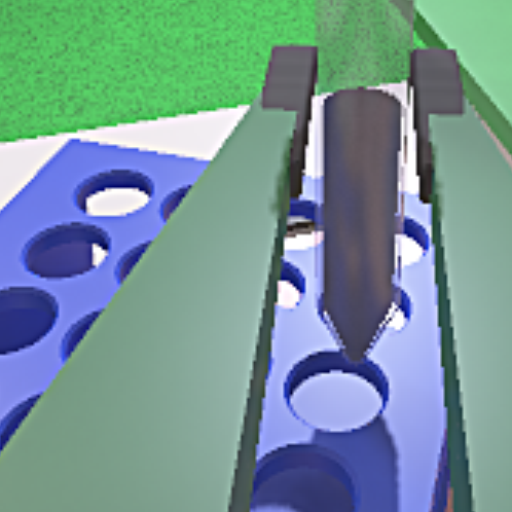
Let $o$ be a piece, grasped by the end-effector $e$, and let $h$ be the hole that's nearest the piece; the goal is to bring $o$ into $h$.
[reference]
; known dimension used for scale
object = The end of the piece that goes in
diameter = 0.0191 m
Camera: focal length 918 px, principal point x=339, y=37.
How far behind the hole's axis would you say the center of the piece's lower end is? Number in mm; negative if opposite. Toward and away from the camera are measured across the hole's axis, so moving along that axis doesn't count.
7.0
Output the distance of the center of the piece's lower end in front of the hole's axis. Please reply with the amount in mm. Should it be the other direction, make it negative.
-7.0
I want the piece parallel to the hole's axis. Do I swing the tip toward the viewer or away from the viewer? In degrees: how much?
0.0 deg
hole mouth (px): x=336, y=388
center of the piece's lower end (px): x=355, y=357
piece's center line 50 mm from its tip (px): x=360, y=180
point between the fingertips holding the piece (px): x=363, y=62
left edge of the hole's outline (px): x=288, y=387
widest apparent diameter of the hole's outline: 96 px
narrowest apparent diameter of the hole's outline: 74 px
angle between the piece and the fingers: 90.0 deg
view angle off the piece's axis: 45.2 deg
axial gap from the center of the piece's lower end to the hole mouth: 2.9 mm
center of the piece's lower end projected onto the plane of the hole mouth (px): x=355, y=366
